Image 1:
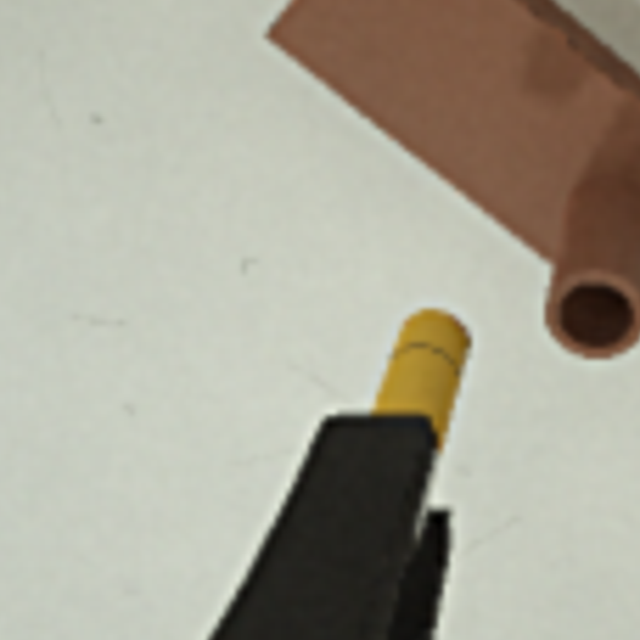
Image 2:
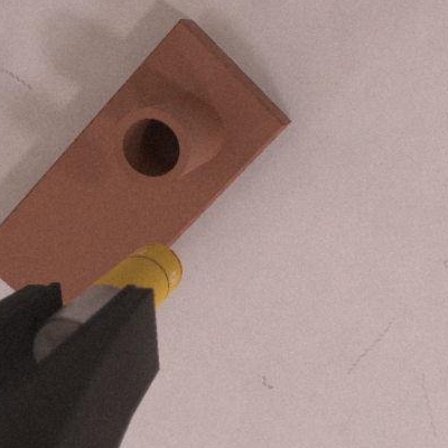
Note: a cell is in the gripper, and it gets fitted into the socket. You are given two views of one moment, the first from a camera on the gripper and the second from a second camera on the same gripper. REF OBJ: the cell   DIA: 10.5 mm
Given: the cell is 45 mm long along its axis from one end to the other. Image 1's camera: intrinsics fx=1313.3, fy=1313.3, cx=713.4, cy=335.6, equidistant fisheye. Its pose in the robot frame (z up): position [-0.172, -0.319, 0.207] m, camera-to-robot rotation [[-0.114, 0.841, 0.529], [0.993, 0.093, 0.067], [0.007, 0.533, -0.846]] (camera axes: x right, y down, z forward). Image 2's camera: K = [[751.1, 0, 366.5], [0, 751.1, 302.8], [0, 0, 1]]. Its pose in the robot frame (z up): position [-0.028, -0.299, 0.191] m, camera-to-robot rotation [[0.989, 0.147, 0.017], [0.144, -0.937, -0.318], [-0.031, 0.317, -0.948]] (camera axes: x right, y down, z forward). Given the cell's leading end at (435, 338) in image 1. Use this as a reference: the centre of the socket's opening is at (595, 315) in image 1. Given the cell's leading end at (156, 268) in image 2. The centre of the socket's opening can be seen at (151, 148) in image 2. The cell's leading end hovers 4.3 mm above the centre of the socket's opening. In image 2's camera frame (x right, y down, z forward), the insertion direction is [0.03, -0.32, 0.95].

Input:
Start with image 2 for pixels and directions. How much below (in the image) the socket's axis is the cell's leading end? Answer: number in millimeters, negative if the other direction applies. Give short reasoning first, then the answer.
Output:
Leading end at (156, 268), socket at (151, 148)
Gap along the axis ≈ 4.3 mm
Pushed straight in, it lands at (163, 262)
Its miss has a component of 115.1 px down in the image
Scale that way ≈ 4.97 px/mm
Offset = 115.1 / 4.97 = 23.2 mm
Final answer: +23.2
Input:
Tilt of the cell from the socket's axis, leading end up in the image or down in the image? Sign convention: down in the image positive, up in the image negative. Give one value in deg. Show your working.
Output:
Leading end at (156, 268)
10 mm back along its center line: (141, 283)
If it were straight, that would be at (141, 283)
The difference has a component of 0.0 px up in the image
At about 5.15 px/mm, that's 0.0 / 5.15 = 0.0 mm
Its back end leans asin(0.0 / 10) = 0° that way
Final answer: 0
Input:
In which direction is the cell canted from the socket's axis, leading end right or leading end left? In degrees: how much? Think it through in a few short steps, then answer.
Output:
Leading end at (156, 268)
10 mm back along its center line: (141, 283)
If it were straight, that would be at (141, 283)
The difference has a component of 0.0 px right
At about 5.3 px/mm, that's 0.0 / 5.3 = 0.0 mm
Its back end leans asin(0.0 / 10) = 0° that way
Final answer: 0°
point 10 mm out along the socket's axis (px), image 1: (590, 353)
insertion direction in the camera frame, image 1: [-0.01, -0.53, 0.85]
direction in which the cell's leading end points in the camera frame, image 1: [-0.01, -0.53, 0.85]
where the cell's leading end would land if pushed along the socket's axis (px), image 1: (440, 322)
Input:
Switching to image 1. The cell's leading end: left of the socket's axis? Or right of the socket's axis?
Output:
left
